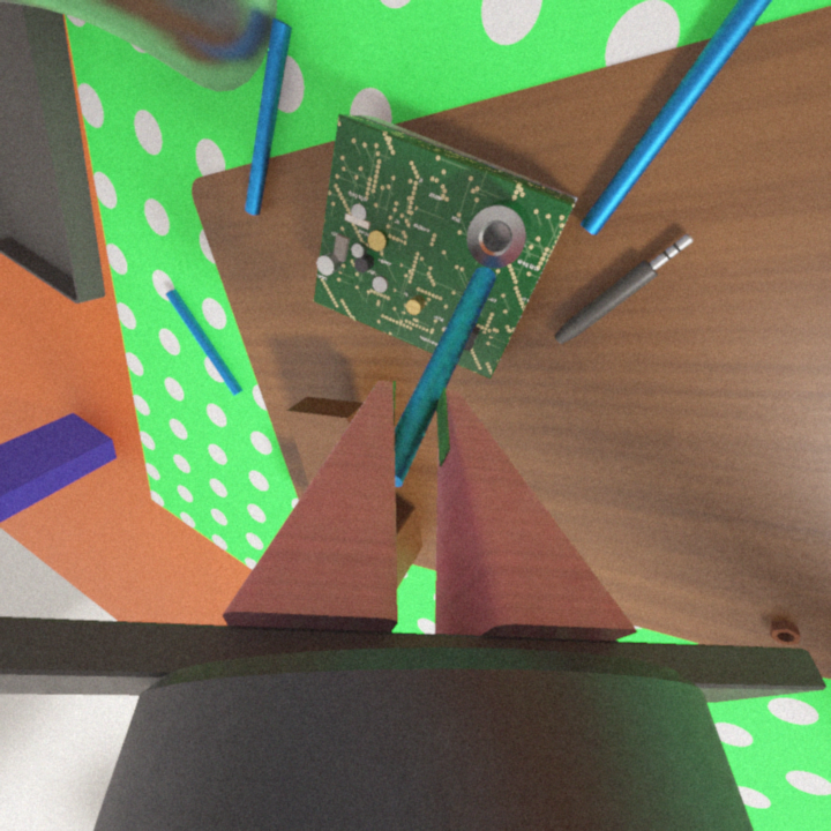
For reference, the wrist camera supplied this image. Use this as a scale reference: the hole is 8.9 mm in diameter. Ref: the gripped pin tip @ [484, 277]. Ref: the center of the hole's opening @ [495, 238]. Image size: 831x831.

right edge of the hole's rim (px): [509, 239]
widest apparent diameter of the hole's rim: 30 px
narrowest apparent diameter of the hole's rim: 28 px
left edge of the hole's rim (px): [481, 237]
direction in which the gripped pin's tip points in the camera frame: [0.38, -0.77, 0.51]
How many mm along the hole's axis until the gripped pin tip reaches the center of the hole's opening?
Hard to tell when looking along the axis: about 2 to 18 mm. A side view would help.
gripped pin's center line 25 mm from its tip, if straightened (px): [466, 300]
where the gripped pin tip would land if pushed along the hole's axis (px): [488, 271]
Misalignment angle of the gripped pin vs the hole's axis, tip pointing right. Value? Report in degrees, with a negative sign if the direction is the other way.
+4
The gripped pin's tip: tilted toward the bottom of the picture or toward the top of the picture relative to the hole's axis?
up
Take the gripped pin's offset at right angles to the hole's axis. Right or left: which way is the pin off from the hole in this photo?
It's off to the left.
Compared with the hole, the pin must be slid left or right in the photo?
Right
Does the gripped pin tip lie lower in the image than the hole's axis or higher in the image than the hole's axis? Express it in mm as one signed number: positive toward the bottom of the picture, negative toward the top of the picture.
+10.5
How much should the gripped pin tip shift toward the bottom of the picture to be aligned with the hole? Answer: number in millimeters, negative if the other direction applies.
-10.5
